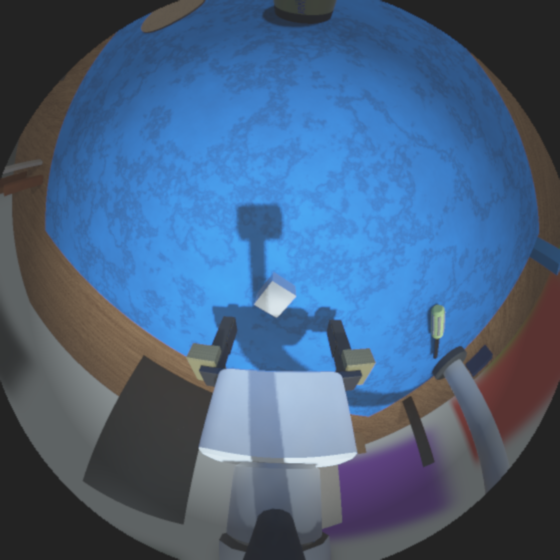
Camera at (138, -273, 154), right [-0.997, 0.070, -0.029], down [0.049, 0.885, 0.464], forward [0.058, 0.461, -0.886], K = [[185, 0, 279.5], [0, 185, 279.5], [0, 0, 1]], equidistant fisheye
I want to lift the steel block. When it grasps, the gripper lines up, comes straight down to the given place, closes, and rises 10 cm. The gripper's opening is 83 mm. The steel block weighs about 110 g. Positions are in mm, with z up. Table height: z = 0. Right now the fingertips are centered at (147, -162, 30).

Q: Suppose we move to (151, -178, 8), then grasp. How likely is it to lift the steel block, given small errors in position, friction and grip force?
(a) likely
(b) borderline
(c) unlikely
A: a
